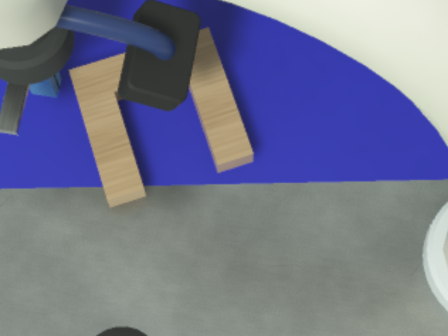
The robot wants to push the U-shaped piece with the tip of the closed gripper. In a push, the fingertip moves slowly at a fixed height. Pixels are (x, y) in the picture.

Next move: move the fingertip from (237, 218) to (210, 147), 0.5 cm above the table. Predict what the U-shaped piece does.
It slides, and turns counterclockwise by about 15° (seen from above).

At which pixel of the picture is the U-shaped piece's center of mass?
(157, 105)

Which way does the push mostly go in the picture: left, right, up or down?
up
